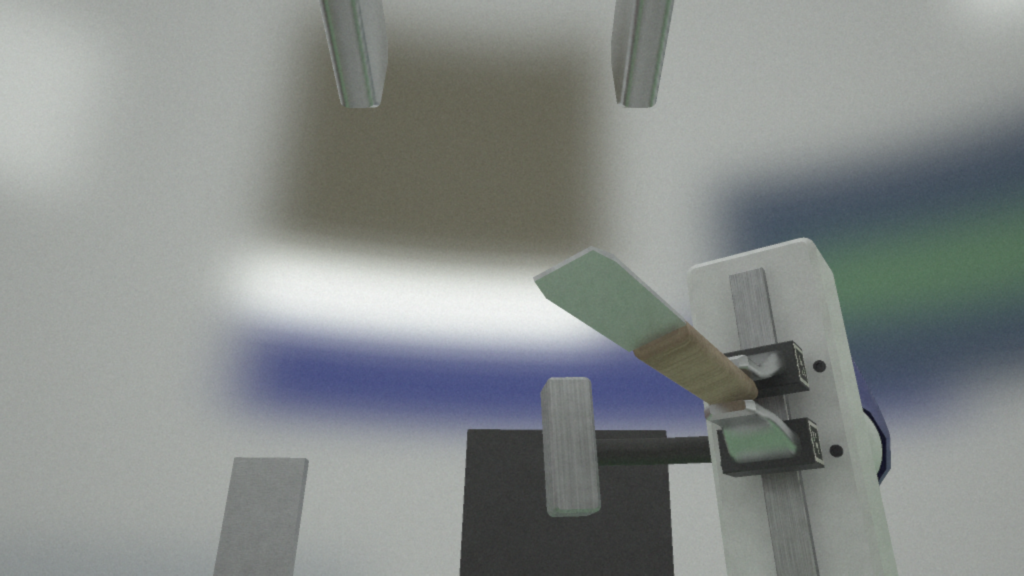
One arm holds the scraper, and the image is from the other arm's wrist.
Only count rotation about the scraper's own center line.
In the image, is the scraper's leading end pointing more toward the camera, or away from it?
toward
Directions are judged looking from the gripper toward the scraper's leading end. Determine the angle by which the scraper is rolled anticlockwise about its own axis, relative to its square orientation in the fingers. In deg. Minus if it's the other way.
-15
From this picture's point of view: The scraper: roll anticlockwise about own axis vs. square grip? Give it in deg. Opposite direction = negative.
15
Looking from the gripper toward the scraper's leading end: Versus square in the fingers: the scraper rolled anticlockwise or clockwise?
clockwise
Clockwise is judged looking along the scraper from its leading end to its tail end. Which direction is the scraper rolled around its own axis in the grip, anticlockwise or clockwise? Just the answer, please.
anticlockwise
